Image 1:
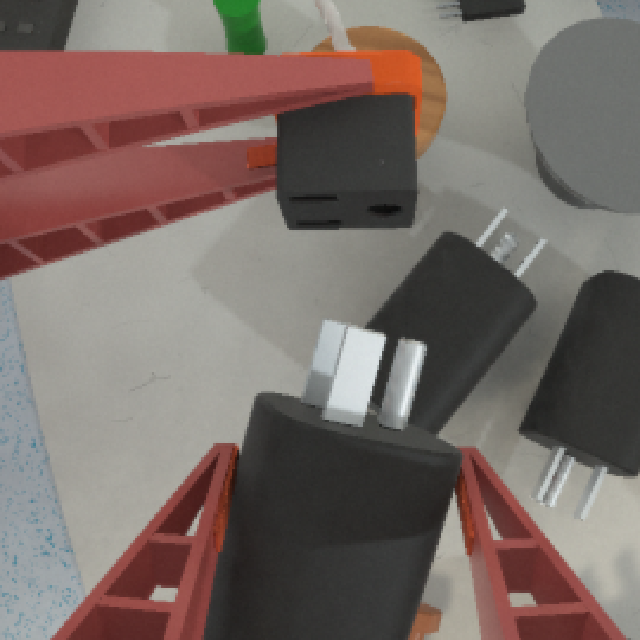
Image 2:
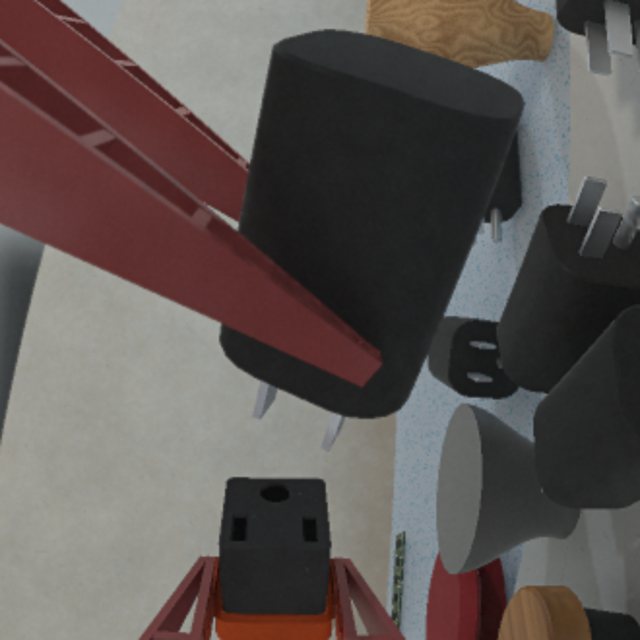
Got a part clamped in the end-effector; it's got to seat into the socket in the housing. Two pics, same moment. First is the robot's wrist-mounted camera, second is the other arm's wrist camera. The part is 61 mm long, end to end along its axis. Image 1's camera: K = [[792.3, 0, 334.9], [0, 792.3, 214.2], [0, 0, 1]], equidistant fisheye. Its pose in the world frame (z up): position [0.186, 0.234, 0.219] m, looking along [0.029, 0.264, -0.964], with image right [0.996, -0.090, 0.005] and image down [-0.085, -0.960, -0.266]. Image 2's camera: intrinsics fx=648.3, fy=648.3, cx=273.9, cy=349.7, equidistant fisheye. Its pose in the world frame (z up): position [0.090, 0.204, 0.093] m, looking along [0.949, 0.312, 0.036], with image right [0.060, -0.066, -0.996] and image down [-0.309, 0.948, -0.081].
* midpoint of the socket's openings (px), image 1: (348, 211)
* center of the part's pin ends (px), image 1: (381, 332)
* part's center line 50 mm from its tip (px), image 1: (304, 613)
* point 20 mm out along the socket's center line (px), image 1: (349, 333)
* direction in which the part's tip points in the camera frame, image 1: [0.26, -0.96, 0.11]
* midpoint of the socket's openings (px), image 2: (275, 511)
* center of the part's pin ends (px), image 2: (307, 407)
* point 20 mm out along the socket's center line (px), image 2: (276, 416)
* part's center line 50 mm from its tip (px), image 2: (387, 140)
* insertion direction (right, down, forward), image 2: [-0.01, 0.92, 0.39]
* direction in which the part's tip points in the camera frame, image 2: [-0.19, 0.76, 0.62]
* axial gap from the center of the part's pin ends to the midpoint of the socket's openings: 19.1 mm
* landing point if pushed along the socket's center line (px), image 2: (304, 495)
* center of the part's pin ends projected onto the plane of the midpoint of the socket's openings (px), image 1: (379, 221)
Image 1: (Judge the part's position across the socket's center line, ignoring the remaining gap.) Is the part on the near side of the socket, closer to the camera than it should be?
No
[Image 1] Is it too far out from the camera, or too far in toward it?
Too far out from the camera, 5.4 mm.
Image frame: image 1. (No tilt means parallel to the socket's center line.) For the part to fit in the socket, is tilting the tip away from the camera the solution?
Yes
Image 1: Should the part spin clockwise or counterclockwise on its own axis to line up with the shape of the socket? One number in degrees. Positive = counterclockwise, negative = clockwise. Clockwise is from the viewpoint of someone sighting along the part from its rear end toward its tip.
22.3
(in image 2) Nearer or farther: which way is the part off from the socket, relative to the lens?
Farther
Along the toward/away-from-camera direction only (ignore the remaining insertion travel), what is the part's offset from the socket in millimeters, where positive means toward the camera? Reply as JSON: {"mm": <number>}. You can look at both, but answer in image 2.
{"mm": -5.2}
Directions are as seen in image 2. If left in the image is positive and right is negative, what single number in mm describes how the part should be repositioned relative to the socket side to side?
+5.3 mm
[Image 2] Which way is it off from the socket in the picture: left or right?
Right
